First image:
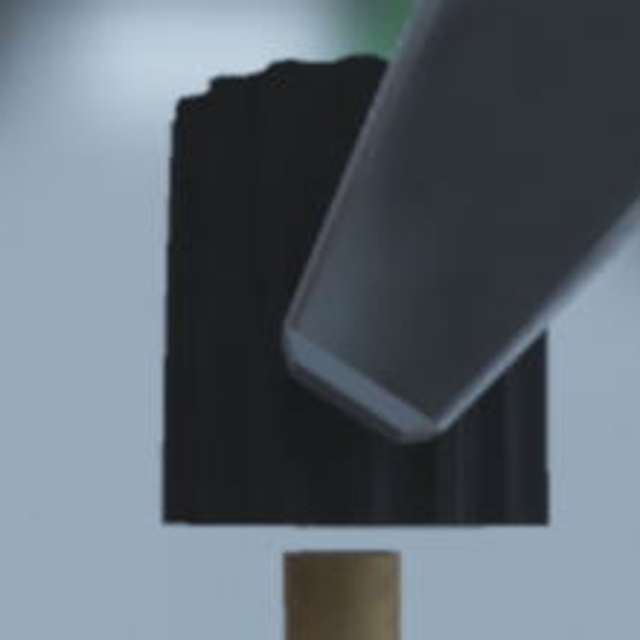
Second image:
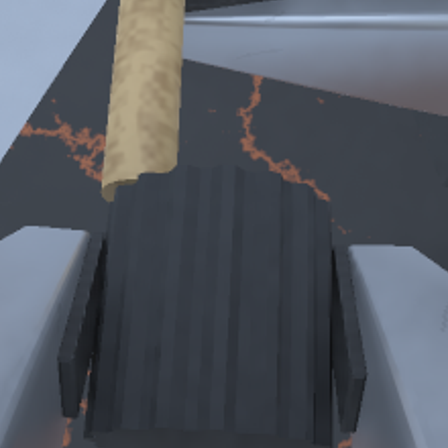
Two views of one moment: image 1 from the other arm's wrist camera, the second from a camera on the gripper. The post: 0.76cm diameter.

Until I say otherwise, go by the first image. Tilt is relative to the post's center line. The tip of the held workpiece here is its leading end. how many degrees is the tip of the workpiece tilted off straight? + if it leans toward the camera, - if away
+2.0°
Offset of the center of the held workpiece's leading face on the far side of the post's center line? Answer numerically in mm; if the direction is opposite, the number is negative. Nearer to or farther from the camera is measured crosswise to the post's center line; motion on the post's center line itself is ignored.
-8.4
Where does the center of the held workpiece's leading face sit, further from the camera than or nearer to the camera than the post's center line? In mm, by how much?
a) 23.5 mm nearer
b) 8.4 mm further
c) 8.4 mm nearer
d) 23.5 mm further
c
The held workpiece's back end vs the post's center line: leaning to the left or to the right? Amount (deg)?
0.3 degrees right
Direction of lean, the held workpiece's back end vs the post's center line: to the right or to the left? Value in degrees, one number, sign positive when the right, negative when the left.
0.3
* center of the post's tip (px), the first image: [342, 552]
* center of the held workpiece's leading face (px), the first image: [355, 525]
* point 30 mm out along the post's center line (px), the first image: [341, 96]
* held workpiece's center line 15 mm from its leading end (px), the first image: [356, 268]
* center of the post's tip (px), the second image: [138, 195]
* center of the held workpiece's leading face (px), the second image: [220, 213]
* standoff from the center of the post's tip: 1.9 mm
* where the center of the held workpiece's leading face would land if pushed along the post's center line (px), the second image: [220, 196]
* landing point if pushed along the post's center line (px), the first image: [355, 558]
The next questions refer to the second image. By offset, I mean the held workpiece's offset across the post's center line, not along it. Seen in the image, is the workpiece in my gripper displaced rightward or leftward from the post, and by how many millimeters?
Rightward, 8.4 mm
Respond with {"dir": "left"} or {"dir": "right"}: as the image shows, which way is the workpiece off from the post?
{"dir": "right"}
